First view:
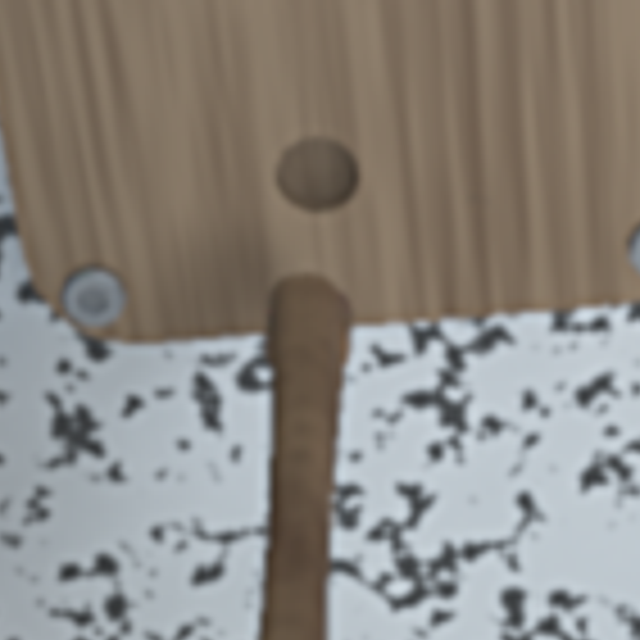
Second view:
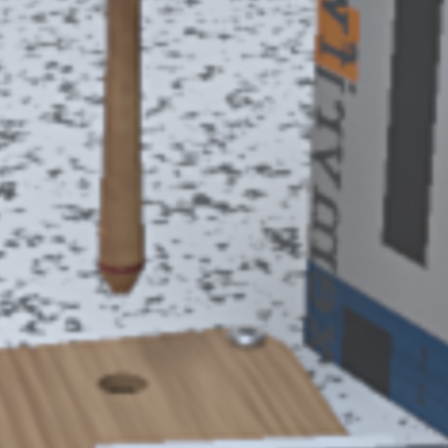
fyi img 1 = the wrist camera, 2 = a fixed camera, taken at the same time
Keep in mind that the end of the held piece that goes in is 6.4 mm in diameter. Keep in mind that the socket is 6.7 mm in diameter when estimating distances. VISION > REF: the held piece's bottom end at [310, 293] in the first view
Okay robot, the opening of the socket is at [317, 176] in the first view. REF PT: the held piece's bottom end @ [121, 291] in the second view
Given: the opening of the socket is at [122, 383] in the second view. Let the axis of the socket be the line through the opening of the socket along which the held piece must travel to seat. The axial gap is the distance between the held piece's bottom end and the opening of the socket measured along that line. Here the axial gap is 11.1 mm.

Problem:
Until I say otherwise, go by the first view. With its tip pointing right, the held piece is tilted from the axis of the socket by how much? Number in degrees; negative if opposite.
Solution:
0
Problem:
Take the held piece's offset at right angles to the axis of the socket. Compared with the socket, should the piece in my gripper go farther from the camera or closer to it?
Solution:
It should go closer to the camera.
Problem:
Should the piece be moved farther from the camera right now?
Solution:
No
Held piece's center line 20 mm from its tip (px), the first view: [304, 427]
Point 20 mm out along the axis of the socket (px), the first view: [312, 290]
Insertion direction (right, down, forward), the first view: [0.02, -0.45, 0.89]
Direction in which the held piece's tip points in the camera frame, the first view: [0.02, -0.46, 0.89]
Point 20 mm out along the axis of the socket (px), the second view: [123, 244]
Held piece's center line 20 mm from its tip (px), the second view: [122, 149]
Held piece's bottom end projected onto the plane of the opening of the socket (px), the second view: [120, 366]
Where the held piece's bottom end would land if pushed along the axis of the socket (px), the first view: [313, 231]
